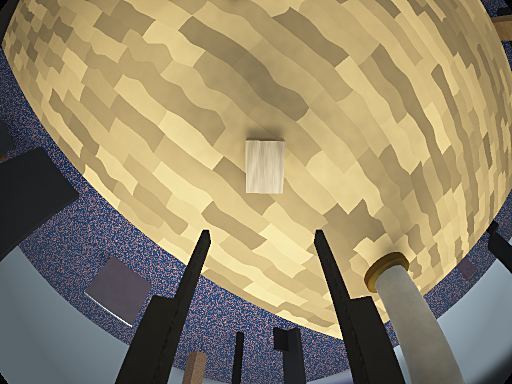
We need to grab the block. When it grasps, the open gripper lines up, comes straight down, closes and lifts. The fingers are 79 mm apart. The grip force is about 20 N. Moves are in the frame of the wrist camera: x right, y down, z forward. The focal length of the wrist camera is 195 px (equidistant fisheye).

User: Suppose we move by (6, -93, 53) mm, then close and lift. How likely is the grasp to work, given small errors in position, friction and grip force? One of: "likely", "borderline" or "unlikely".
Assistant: borderline

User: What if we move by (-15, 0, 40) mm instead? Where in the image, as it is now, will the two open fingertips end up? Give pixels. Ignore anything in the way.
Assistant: (204, 226) and (286, 227)

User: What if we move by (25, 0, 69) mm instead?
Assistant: (246, 222) and (317, 221)
